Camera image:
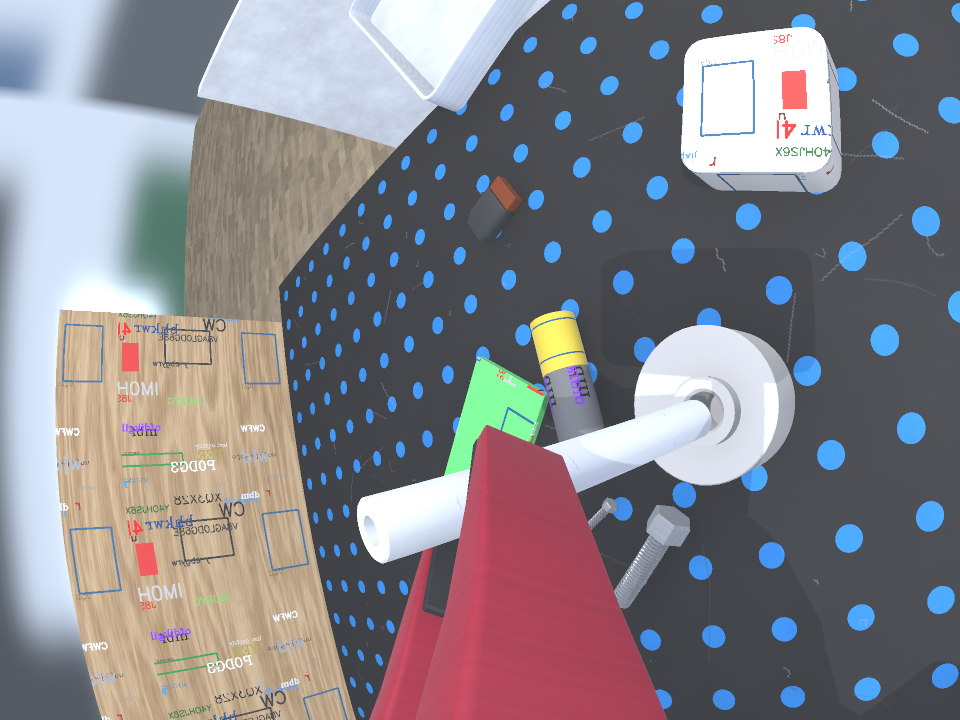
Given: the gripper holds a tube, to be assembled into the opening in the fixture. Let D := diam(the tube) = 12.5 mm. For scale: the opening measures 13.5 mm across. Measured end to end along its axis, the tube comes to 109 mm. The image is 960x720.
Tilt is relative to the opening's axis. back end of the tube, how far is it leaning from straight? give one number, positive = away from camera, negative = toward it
+8°

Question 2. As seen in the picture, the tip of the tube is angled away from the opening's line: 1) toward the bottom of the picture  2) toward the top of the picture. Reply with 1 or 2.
2

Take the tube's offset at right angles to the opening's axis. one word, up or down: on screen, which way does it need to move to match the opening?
up
